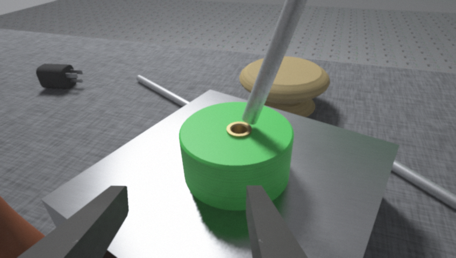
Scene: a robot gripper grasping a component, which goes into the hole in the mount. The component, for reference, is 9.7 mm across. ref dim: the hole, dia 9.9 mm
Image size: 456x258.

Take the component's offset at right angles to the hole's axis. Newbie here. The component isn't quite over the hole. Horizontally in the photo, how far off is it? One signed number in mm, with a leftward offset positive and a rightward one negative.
-5.9 mm
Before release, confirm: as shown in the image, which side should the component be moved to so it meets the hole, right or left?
Left
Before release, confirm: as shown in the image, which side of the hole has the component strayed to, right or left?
Right
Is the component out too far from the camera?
Yes
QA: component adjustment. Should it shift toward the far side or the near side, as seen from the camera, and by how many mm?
Near side, 4.1 mm
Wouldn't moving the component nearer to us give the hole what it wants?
Yes
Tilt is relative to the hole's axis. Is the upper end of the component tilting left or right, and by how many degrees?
Right, 17.7 degrees
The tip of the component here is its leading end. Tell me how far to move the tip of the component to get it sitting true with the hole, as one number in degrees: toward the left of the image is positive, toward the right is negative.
-17.7°
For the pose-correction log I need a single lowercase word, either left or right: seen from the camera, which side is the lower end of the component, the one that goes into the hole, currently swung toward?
left
